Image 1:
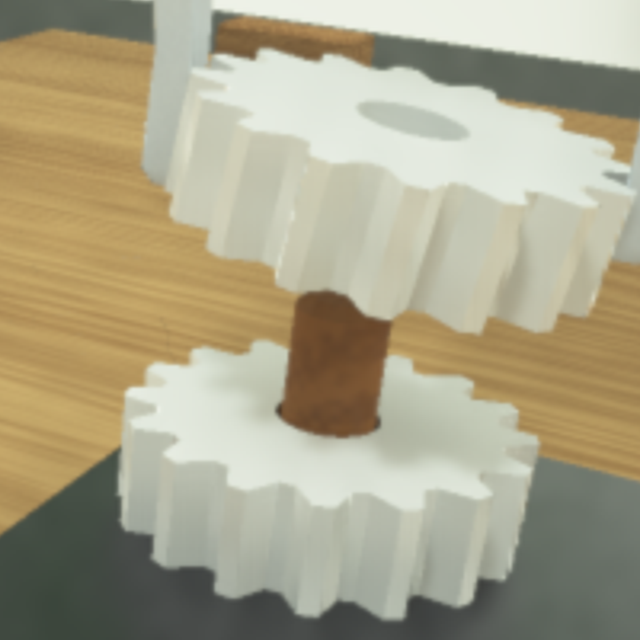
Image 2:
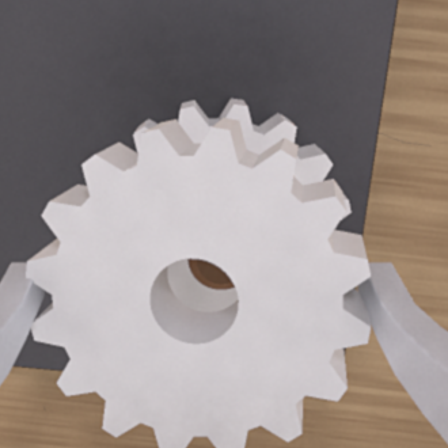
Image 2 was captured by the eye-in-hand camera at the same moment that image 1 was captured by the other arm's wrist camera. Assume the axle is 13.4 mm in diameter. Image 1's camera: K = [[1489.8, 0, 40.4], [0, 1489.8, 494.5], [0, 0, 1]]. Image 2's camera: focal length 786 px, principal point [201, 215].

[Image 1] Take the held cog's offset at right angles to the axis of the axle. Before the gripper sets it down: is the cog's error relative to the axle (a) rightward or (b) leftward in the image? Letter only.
a

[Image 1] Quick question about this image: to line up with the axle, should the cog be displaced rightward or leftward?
It should be displaced leftward.

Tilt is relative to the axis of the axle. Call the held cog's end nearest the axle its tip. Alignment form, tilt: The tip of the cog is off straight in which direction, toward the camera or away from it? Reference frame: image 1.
The tip is off straight by 1.9° away from the camera.

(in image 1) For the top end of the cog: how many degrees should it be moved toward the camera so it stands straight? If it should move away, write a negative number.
-1.9°

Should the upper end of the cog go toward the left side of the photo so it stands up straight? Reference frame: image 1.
Yes

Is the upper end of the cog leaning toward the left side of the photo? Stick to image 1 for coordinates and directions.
No
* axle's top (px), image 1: [346, 294]
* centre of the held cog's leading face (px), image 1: [376, 237]
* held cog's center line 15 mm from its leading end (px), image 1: [410, 128]
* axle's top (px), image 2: [221, 260]
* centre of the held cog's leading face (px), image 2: [206, 273]
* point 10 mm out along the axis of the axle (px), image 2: [222, 275]
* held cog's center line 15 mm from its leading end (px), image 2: [194, 299]
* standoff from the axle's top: 0.009 m
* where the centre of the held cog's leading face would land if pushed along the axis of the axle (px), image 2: [206, 260]
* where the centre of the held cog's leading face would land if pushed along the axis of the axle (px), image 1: [367, 298]
